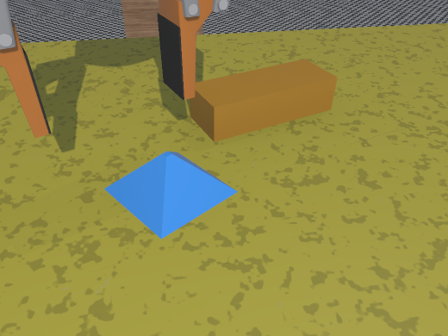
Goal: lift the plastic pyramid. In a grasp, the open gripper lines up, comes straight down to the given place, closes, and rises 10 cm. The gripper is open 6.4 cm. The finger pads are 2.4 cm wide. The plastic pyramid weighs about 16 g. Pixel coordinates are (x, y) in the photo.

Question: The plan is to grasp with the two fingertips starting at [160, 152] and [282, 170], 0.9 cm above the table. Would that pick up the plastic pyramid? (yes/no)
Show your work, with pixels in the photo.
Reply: Way in: a finger hits the plastic pyramid at [151, 162].
Answer: no
